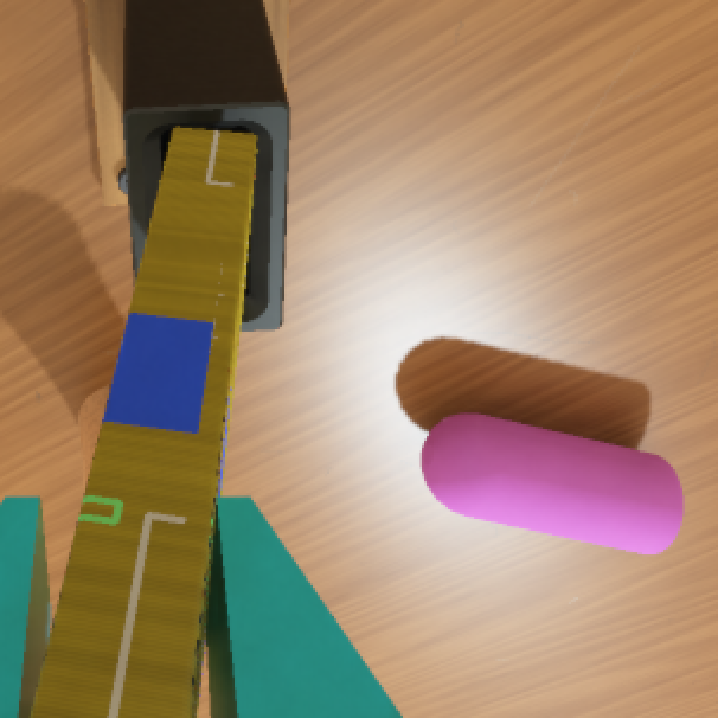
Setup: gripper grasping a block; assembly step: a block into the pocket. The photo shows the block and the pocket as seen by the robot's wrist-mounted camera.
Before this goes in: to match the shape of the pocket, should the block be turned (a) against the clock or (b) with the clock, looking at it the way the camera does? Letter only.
a

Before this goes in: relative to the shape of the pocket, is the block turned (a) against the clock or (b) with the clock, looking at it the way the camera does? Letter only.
b

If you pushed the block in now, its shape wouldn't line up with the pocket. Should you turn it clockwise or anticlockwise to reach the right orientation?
Turn it anticlockwise.

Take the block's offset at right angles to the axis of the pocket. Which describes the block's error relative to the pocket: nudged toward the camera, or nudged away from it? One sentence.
It's nudged toward the camera.

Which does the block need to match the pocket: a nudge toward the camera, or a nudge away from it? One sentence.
It needs a nudge away from the camera.

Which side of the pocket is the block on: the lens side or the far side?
the lens side

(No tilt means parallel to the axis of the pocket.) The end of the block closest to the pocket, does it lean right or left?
It leans right.

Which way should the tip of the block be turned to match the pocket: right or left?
Left

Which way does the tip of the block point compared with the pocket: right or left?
Right
